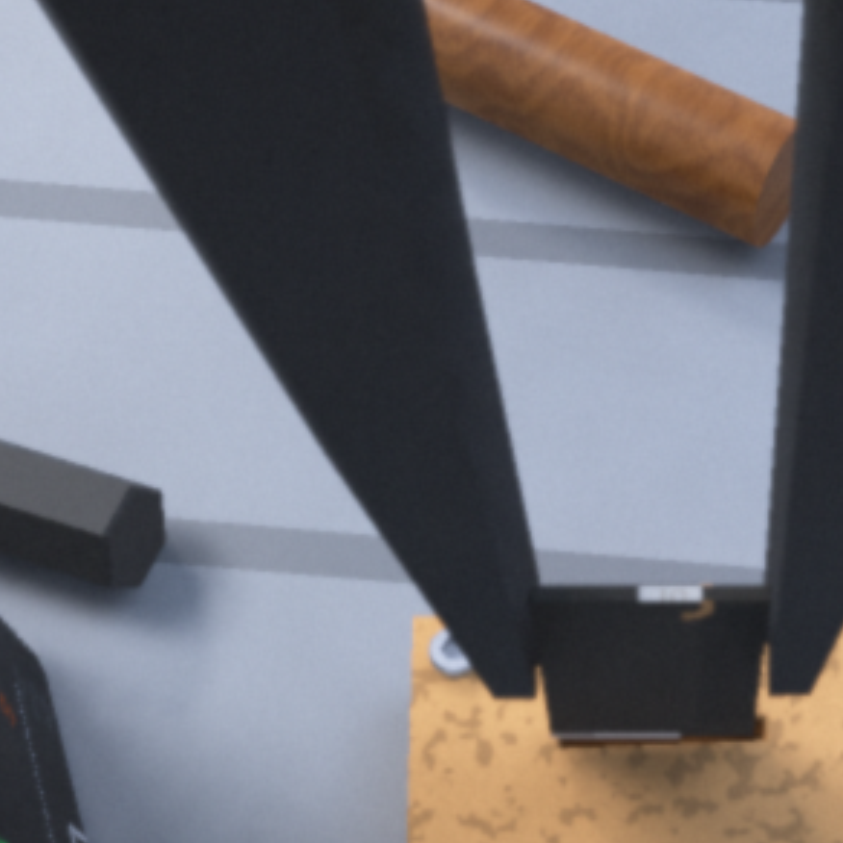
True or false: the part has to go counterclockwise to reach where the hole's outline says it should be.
True.
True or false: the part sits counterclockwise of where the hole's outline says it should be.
False.
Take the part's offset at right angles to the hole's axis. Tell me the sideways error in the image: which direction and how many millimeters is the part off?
Left, 1.2 mm
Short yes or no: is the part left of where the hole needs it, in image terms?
Yes
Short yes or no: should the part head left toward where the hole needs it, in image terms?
No
